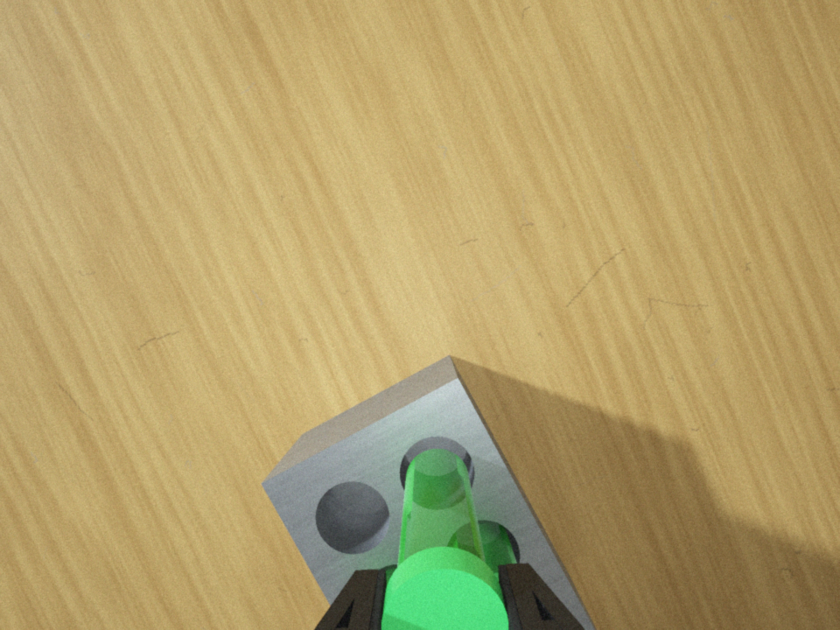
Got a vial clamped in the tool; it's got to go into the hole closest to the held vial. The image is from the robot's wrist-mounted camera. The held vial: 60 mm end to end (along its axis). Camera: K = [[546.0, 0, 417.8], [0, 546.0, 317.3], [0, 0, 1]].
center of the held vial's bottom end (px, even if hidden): (437, 477)
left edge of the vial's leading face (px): (409, 479)
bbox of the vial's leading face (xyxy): [409, 450, 465, 504]
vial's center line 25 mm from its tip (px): (439, 521)
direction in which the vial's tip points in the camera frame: [0.02, -0.10, 0.99]
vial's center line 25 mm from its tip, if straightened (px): (439, 517)
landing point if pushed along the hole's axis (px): (437, 473)
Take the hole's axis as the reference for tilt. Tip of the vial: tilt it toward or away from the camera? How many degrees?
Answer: Away, 3°
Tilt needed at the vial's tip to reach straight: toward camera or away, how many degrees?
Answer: Away, 3°
